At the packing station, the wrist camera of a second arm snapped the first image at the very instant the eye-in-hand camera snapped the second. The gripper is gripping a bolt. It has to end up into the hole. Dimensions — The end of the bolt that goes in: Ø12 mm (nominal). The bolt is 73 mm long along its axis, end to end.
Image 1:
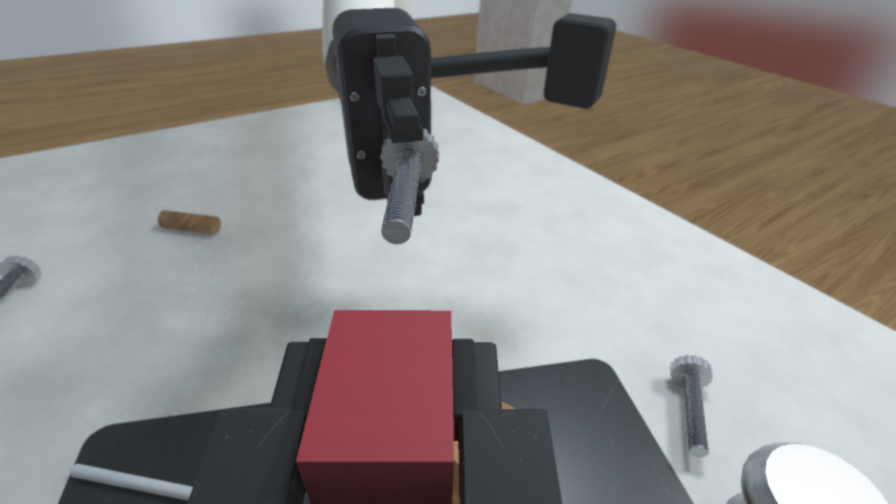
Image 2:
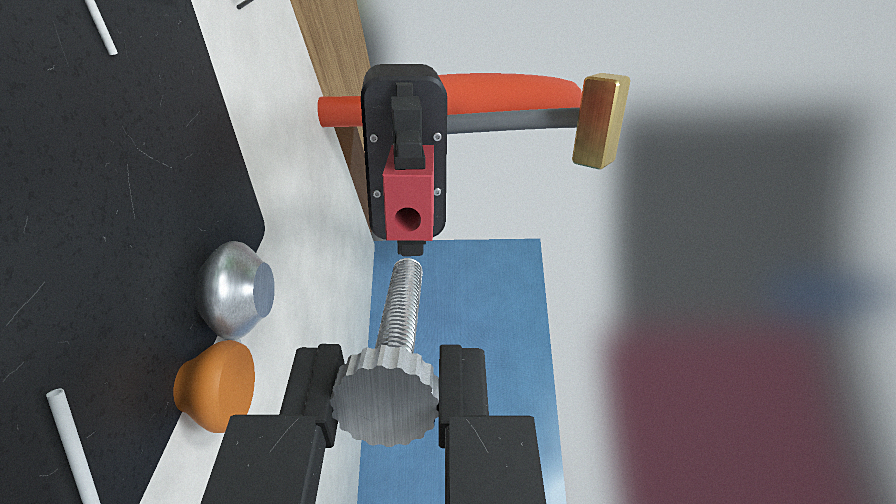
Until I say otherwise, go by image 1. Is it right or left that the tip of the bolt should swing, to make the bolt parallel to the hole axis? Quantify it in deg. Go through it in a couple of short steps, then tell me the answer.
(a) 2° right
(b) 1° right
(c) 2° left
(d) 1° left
Tip at [395, 233]
50 mm back along its center line: [407, 172]
If it were straight, that would be at [404, 170]
The difference has a component of 3.2 px right
At about 2.15 px/mm, that's 3.2 / 2.15 = 1.5 mm
Its tail end leans asin(1.5 / 50) = 2° that way, so its tip points left
Answer: a

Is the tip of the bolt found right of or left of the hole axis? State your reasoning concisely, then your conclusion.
Tip at [395, 233], hole at [377, 336]
Gap along the axis ≈ 50.4 mm
Pushed straight in, it lands at [383, 329]
Its miss has a component of 4.3 px right
Scale that way ≈ 3.27 px/mm
Offset = 4.3 / 3.27 = 1.3 mm
Answer: right

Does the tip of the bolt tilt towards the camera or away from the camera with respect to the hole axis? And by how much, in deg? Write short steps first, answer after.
Tip at [395, 233]
50 mm back along its center line: [407, 172]
If it were straight, that would be at [404, 170]
The difference has a component of 1.5 px away from the camera
At about 1.89 px/mm, that's 1.5 / 1.89 = 0.8 mm
Its tail end leans asin(0.8 / 50) = 1° that way, so its tip points towards the camera
Answer: towards, 1°

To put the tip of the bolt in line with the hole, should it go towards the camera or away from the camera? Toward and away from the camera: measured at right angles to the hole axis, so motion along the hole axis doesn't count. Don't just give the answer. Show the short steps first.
Image 1: tip at [395, 233], hole at [377, 336]
Image 2: tip at [407, 270], hole at [407, 219]
Let g be the gap along the axis, d the offset away from image 1's camera, and s the offset to the right in image 1
s ≈ 1.3 mm
In image 1 it looks 39.8 mm out along the axis: 0.74 g - 0.67 d = 39.8
In image 2 it looks 2.9 mm across the axis (right is positive): -0.95 d - 0.32 s = 2.9
Solving: g = 50.6 mm, d = -3.5 mm
Answer: away
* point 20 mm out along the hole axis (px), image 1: [384, 292]
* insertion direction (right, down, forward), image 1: [0.00, 0.61, -0.79]
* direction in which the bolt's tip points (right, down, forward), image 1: [-0.02, 0.60, -0.80]
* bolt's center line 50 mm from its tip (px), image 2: [394, 352]
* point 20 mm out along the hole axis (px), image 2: [405, 238]
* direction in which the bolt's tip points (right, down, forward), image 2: [0.01, -0.46, 0.89]
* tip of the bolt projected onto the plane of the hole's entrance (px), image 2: [414, 216]

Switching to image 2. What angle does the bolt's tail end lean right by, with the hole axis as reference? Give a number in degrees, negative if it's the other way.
-1
